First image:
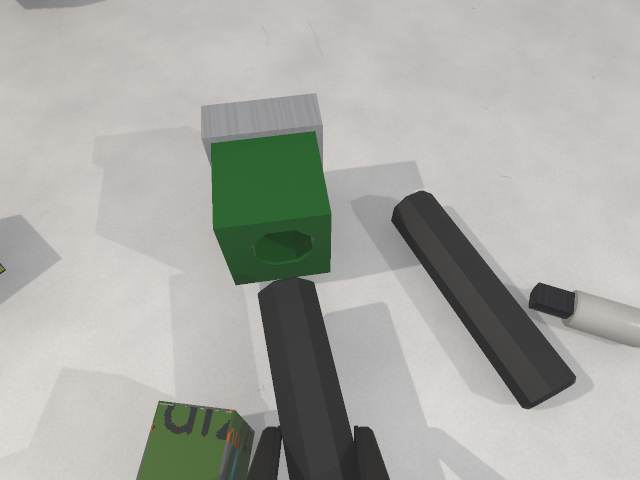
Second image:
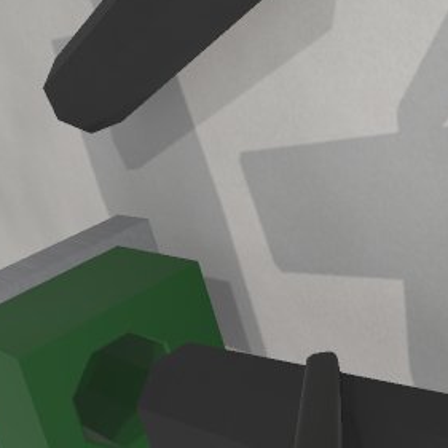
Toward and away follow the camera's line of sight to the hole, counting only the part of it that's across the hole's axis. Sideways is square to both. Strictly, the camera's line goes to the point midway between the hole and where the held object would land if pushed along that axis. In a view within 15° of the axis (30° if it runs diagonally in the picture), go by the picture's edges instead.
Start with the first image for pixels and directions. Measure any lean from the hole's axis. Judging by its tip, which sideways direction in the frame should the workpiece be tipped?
Right
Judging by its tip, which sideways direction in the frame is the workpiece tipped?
Left
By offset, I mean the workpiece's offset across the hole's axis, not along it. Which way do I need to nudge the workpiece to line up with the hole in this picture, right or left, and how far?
Right, 0.7 mm
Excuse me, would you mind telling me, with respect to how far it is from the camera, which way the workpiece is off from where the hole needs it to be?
Too far from the camera
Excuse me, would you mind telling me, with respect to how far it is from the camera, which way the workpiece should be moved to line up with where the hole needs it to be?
Nearer the camera
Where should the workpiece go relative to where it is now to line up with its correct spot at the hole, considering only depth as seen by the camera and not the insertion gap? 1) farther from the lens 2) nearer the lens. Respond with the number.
2
